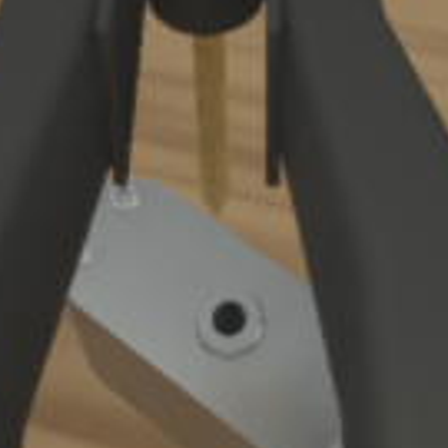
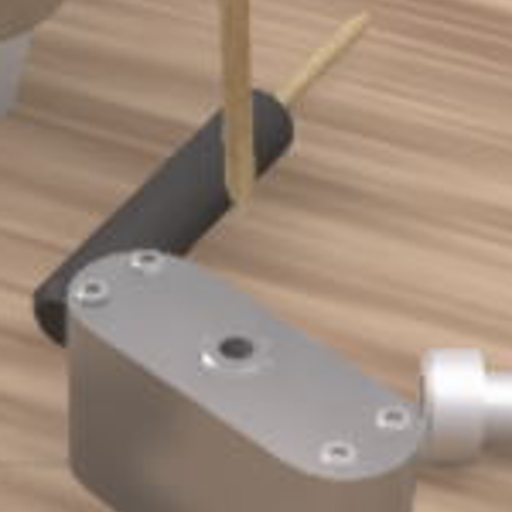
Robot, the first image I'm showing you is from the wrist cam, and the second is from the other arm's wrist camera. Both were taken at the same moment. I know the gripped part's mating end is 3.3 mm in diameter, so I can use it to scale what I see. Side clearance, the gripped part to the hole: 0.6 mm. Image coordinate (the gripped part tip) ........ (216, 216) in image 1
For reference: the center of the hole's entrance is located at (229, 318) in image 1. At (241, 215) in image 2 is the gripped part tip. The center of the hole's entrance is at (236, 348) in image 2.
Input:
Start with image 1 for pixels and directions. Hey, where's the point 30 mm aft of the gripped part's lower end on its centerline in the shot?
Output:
(208, 45)

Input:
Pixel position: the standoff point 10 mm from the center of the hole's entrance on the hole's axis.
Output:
(224, 284)

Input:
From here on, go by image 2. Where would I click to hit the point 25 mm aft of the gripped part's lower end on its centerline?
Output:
(235, 51)

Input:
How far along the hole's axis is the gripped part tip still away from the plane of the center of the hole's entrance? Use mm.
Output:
22.3 mm

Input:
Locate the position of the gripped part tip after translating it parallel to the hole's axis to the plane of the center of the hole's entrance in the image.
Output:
(234, 361)

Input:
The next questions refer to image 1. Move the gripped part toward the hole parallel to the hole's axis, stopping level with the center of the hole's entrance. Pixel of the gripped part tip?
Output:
(228, 297)

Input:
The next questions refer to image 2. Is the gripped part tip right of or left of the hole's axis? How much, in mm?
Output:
Left, 0.1 mm

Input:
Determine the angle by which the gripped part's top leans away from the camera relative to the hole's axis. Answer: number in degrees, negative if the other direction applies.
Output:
-7

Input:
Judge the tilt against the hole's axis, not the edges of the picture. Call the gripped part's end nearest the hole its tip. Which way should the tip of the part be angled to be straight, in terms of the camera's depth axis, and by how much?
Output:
Toward the camera, 7°

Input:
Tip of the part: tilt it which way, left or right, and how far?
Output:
3° to the left

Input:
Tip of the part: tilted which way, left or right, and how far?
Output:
3° to the right

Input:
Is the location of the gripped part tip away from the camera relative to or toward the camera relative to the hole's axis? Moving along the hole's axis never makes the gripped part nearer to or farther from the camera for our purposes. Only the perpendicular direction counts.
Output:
Toward

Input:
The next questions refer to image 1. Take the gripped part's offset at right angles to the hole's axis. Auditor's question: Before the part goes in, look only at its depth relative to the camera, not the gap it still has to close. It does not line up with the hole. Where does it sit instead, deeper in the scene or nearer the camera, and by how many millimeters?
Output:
Deeper in the scene, 2.7 mm

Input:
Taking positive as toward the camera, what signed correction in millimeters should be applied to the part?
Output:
+2.7 mm

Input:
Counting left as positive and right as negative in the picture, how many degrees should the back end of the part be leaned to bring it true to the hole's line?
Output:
4°

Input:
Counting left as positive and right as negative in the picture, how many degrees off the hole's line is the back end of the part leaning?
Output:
-4°
